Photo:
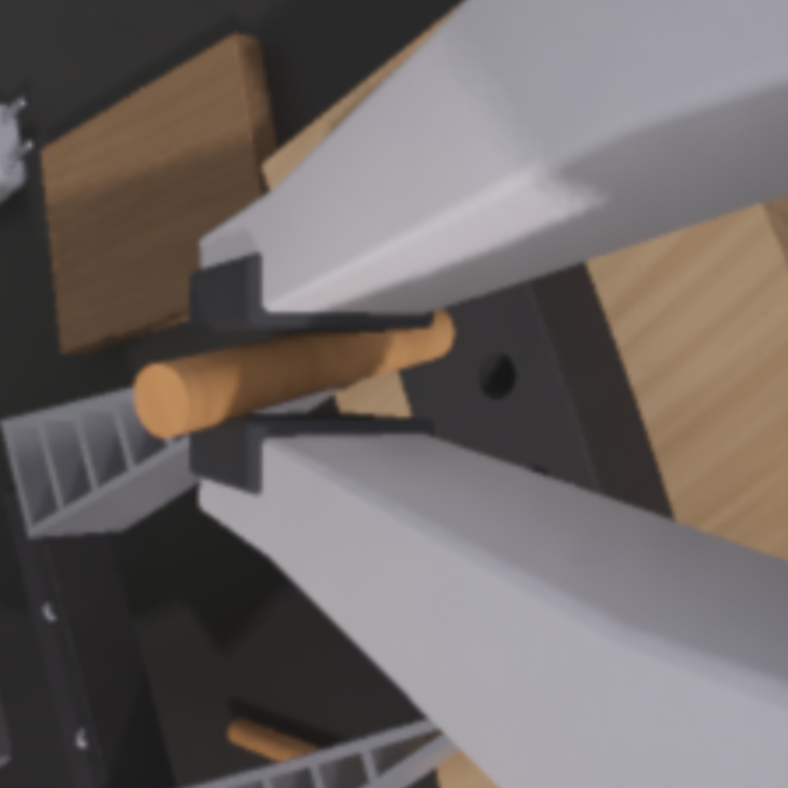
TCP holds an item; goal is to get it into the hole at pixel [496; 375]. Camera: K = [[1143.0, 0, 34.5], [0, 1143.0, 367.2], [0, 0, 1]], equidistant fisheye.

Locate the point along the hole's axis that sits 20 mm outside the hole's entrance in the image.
(424, 376)

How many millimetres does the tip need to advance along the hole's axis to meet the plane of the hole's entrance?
31.9 mm

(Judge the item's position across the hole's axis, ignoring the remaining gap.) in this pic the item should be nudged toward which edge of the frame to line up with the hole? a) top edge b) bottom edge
b

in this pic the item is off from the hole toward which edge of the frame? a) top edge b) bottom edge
a

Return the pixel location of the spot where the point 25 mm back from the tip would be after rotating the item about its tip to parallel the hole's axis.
(307, 326)

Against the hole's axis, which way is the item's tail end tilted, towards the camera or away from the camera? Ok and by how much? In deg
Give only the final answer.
8.5° towards

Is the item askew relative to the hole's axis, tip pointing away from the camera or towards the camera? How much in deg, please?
8.5° away

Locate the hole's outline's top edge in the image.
(497, 352)

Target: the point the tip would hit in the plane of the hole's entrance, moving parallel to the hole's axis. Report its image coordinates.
(547, 335)

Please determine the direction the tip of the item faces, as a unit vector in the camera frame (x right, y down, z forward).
[0.75, -0.15, 0.64]

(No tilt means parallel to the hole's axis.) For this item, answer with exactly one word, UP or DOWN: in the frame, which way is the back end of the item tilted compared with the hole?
DOWN

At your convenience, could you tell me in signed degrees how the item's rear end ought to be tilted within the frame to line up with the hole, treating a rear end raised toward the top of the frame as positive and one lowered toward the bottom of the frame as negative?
+8.6°

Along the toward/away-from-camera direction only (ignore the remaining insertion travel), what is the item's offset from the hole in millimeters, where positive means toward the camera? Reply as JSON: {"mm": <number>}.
{"mm": 10.2}

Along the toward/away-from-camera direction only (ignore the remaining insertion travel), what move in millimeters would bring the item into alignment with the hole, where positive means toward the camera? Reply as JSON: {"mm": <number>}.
{"mm": -10.2}

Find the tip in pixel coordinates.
(429, 330)
